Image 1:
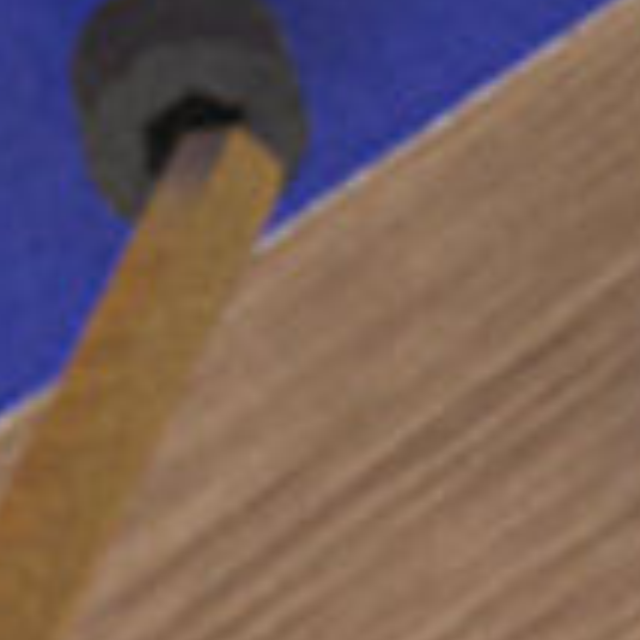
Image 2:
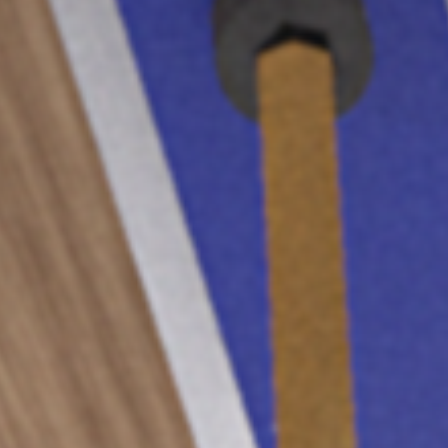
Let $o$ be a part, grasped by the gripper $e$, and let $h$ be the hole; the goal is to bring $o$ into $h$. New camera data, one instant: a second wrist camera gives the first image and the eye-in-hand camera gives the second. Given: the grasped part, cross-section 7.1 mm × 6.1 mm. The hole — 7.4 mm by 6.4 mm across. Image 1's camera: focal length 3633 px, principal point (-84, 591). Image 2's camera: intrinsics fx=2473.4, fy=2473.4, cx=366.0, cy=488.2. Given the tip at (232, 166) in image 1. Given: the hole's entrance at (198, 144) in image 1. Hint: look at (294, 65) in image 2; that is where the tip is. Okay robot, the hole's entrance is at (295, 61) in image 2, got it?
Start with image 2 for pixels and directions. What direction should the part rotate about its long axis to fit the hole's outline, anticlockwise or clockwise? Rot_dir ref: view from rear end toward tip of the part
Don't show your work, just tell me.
anticlockwise
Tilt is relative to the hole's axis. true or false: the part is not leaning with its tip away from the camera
true
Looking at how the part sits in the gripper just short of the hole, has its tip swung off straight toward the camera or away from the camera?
Its tip has swung 28° toward the camera.
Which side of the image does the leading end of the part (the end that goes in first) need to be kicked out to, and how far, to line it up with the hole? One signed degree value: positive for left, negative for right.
5°
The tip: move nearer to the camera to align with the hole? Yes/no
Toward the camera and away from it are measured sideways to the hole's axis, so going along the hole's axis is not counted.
no
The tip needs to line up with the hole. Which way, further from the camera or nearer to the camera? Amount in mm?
further, 2 mm
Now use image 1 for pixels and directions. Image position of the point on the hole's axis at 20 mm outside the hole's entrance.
(244, 326)
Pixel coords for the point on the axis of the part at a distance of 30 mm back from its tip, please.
(62, 509)
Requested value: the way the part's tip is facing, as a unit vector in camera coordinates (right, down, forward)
[0.37, -0.70, 0.61]
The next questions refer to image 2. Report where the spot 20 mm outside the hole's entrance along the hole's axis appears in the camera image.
(312, 165)
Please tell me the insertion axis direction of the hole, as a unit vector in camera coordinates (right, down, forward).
[-0.09, -0.56, 0.82]
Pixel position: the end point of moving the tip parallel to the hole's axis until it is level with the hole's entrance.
(290, 43)
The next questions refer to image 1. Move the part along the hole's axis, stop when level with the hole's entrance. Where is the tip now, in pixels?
(222, 127)
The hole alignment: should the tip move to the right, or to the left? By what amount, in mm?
left, 2 mm
